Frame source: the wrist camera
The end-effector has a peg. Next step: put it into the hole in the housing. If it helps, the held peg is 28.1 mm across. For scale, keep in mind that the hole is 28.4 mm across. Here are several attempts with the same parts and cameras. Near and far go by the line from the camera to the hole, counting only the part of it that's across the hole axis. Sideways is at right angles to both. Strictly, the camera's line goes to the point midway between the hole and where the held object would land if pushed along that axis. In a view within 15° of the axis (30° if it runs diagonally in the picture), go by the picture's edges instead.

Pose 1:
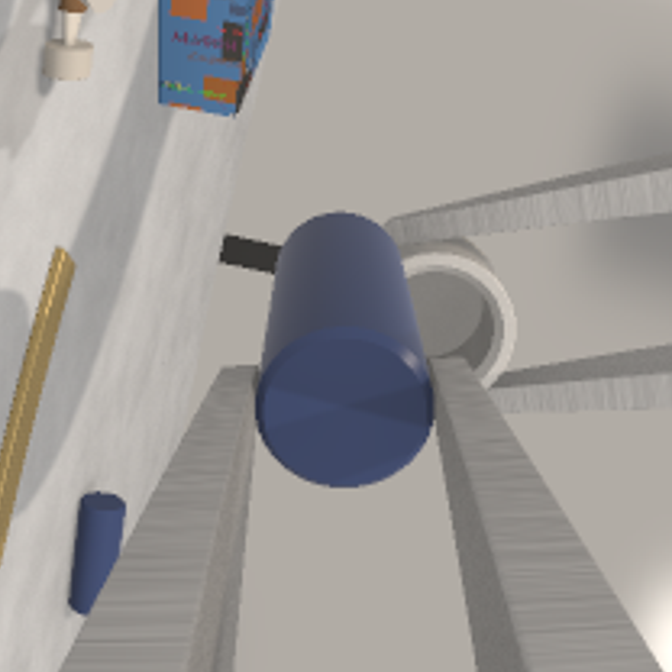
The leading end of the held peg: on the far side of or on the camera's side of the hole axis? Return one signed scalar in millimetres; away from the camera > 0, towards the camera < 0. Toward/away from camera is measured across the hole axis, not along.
-17.4
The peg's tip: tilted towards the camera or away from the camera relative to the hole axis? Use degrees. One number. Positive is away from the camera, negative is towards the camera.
-3
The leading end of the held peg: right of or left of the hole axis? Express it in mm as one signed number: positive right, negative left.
-19.5
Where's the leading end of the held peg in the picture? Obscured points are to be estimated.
[339, 271]
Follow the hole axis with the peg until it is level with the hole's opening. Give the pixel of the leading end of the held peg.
[339, 270]

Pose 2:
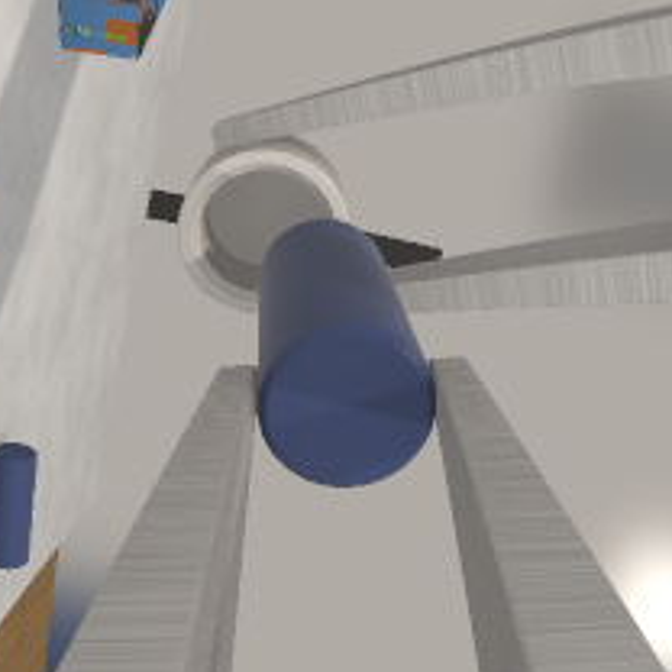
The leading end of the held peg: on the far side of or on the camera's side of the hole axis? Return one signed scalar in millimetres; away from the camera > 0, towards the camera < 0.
9.3
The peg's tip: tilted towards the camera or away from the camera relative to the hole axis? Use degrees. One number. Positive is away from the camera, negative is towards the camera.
1
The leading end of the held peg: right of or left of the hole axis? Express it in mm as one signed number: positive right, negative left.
13.7
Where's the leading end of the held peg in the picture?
[322, 278]
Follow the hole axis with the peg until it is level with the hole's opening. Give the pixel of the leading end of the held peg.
[322, 277]

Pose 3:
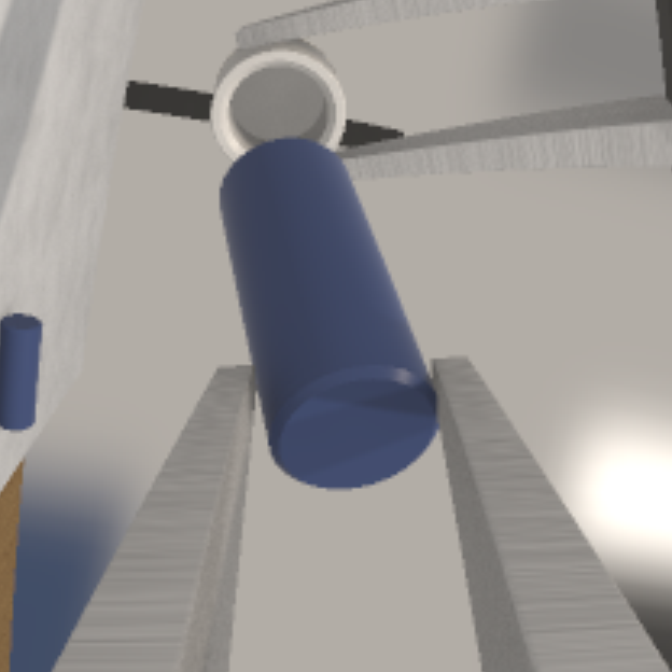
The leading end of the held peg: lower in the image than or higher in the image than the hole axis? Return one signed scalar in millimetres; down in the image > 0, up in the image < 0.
-2.0
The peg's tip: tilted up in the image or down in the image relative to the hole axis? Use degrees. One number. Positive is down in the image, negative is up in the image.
-13
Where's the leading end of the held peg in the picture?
[284, 191]
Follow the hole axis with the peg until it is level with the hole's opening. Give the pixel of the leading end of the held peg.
[278, 108]

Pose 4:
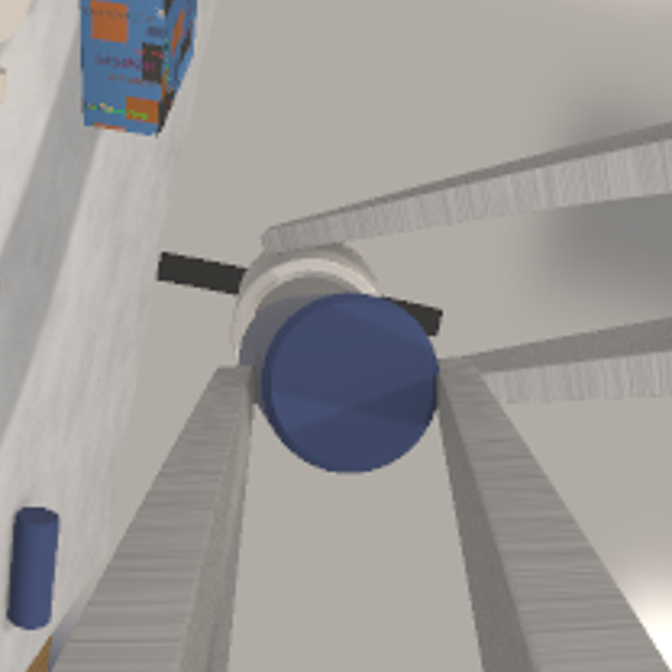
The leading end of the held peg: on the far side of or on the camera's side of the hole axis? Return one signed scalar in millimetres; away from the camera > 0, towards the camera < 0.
0.5
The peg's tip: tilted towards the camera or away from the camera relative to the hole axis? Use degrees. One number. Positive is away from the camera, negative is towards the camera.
16
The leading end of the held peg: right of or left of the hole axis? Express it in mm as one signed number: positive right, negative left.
-2.2
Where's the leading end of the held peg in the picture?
[300, 357]
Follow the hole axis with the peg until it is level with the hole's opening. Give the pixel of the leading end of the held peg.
[300, 337]

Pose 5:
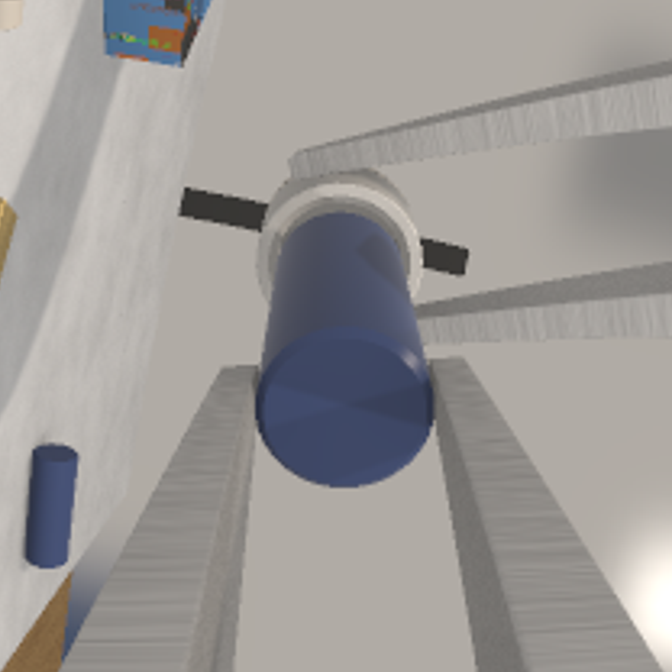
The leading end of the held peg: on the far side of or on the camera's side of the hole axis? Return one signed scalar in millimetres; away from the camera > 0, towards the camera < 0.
0.0
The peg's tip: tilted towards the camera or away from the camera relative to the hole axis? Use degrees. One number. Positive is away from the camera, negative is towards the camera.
0
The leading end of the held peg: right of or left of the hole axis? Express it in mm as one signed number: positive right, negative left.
0.0
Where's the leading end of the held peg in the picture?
[339, 271]
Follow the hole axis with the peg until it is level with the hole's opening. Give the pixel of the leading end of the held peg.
[339, 264]

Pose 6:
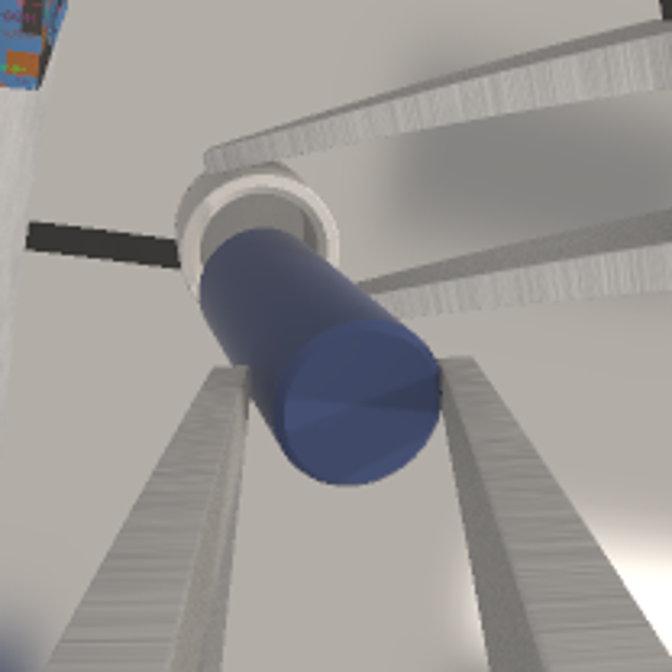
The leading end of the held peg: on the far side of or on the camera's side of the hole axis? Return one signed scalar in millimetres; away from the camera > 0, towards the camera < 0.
2.6
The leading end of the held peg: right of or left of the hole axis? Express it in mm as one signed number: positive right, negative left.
-3.4
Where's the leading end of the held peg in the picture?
[260, 288]
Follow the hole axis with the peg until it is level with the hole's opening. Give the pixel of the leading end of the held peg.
[251, 268]

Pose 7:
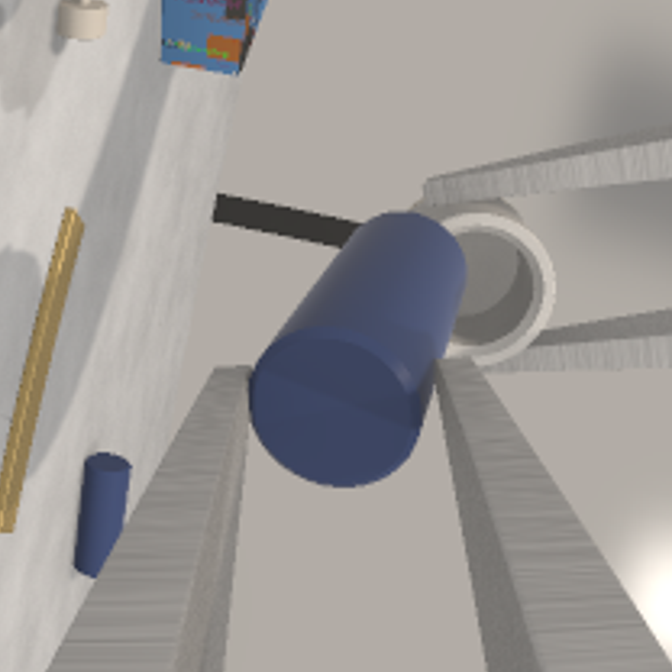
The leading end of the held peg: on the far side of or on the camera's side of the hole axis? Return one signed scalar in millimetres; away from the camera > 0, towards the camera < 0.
-12.4
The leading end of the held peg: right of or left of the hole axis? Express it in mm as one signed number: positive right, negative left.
-13.5
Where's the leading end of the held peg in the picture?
[404, 270]
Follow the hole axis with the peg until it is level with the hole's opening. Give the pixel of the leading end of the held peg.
[402, 262]

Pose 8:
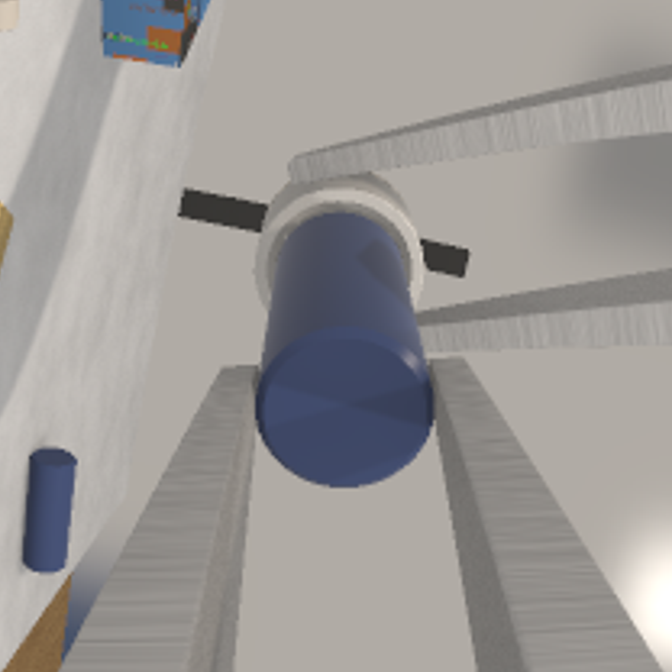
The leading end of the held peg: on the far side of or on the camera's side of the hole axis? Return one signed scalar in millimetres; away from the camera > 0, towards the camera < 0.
0.0
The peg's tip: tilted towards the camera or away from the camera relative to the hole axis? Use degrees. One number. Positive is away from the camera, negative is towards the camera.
0
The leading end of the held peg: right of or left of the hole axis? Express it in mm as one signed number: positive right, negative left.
0.0
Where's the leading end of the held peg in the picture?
[339, 271]
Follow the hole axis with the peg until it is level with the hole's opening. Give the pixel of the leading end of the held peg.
[339, 271]
